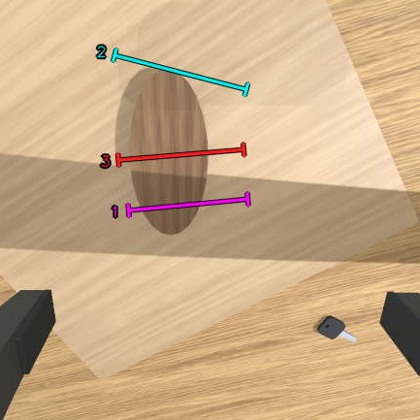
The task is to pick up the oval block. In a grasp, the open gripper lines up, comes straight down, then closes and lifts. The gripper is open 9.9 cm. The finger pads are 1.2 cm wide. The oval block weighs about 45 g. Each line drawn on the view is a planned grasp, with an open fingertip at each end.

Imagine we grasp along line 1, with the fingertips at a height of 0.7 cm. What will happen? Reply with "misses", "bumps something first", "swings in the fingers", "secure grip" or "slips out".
secure grip
